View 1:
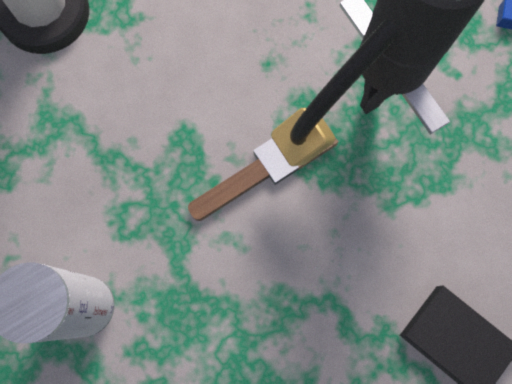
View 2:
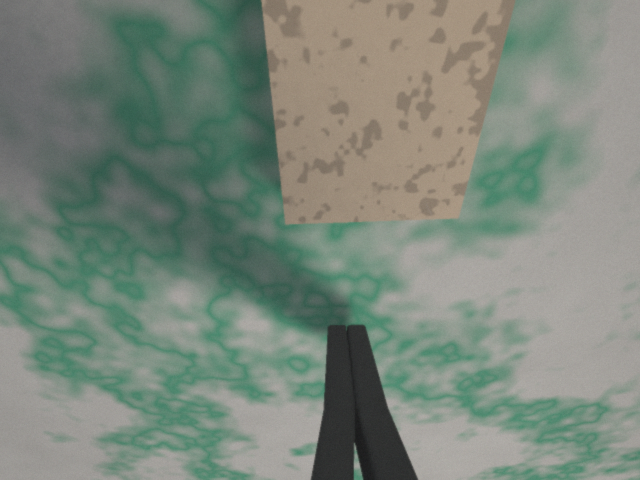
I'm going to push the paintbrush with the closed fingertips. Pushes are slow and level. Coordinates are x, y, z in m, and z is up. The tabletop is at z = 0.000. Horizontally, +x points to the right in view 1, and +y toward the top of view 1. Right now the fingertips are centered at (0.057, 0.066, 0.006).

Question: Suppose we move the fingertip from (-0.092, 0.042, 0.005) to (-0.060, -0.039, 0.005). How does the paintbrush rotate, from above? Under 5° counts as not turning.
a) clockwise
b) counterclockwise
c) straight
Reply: b
